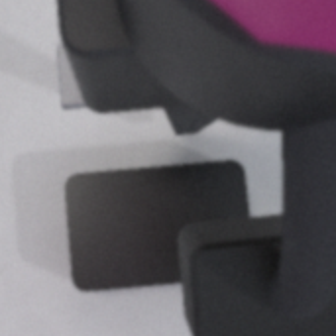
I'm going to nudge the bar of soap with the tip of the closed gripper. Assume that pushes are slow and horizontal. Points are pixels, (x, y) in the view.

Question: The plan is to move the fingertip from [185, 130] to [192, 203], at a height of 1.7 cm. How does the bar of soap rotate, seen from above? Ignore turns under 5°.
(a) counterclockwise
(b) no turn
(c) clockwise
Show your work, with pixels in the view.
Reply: In the view, it goes mostly down.
The center of mass is at [158, 225].
The push's line passes right of the center of mass.
Pushing down, right of the center of mass, turns it clockwise.
Answer: c
